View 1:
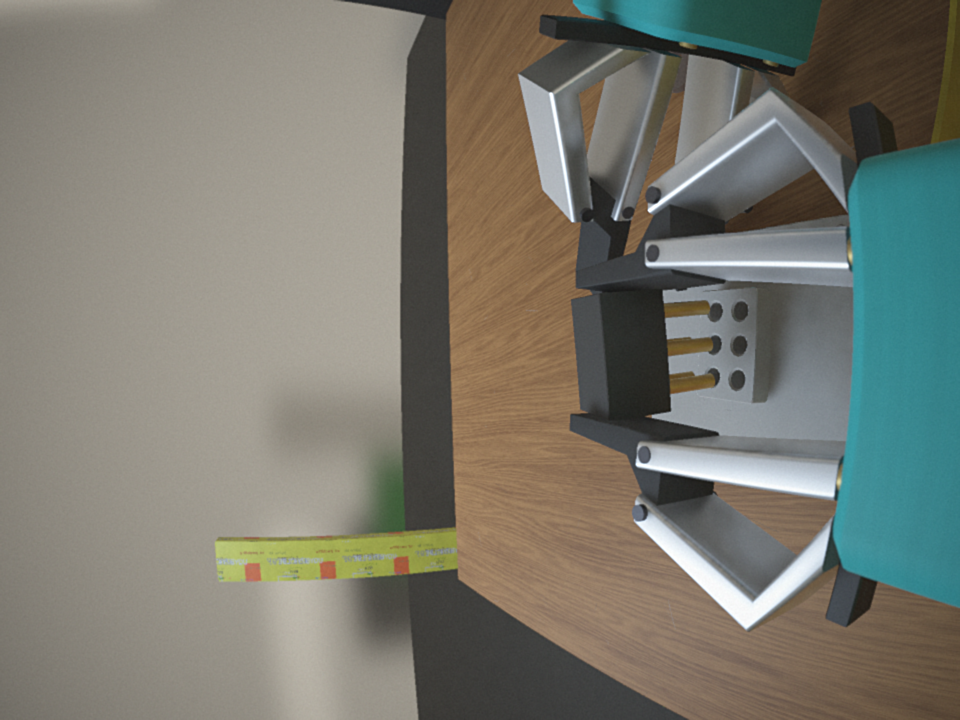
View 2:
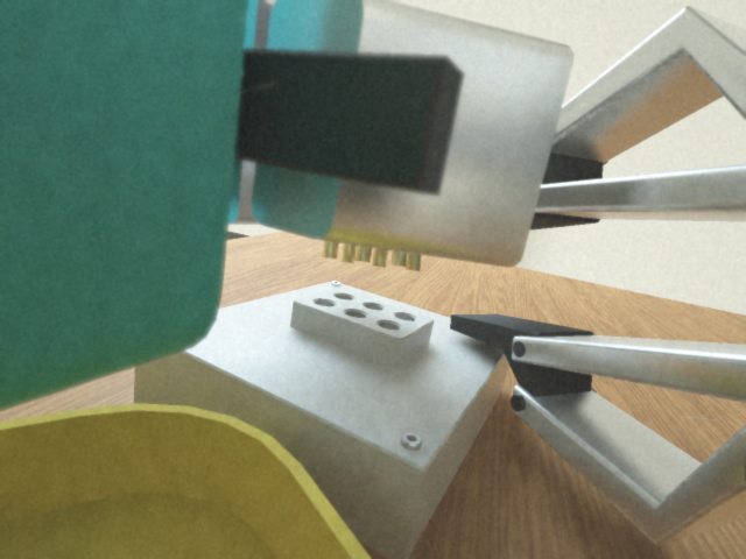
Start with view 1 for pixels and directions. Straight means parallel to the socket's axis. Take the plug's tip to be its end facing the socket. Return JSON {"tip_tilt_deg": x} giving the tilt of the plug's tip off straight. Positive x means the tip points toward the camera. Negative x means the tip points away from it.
{"tip_tilt_deg": 13}

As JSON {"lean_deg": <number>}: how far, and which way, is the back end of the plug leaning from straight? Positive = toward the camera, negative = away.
{"lean_deg": -13}

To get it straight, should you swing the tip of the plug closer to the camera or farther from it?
farther

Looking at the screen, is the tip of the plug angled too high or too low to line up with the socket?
Too high

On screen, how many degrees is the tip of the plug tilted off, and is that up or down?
9°, up

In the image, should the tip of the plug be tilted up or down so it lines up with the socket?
down
